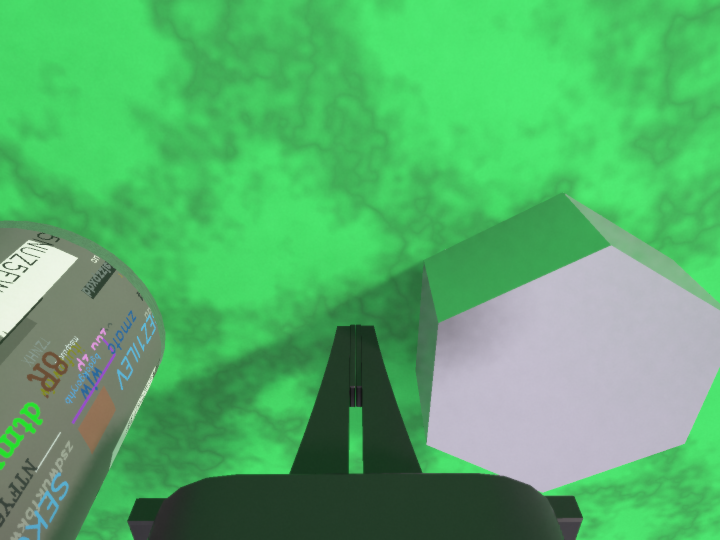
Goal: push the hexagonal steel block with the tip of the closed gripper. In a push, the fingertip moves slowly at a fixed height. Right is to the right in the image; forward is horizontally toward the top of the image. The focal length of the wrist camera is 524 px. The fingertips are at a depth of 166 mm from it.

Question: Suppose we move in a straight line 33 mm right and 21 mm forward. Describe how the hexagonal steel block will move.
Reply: It slides, and turns clockwise by about 20° (seen from above).
